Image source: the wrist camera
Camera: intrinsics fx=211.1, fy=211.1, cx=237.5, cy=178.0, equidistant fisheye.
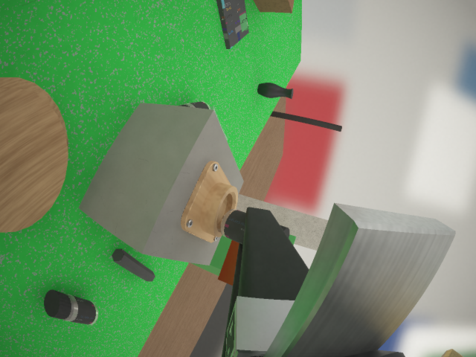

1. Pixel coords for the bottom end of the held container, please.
x=228, y=222
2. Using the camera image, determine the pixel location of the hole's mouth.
x=226, y=212
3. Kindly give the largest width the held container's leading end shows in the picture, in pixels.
24 px
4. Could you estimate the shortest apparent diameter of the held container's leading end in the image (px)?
13 px
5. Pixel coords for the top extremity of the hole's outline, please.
x=233, y=194
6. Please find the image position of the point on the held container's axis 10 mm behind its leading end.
x=239, y=226
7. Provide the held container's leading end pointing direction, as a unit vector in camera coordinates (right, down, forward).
[-0.81, -0.20, 0.55]
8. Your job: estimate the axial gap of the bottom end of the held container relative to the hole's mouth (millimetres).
2 mm
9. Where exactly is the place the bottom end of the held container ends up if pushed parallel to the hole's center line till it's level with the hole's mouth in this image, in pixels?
x=225, y=221
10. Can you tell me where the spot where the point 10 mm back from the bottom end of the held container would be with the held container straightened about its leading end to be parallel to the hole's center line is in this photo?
x=240, y=226
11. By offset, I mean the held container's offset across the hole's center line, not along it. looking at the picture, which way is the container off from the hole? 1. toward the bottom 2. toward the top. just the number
1
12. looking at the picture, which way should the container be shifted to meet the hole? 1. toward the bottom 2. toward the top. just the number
2
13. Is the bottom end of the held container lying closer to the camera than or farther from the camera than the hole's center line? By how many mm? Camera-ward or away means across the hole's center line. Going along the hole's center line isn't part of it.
Can't tell exactly from this view: probably between 4 mm closer and 6 mm farther. I'd look again from closer, or from another side.
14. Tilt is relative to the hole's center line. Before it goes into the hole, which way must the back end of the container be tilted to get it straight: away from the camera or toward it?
The back end must be tilted 14.4° away from the camera.
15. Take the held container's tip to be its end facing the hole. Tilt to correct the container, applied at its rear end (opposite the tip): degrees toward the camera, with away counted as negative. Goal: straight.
-14.4°
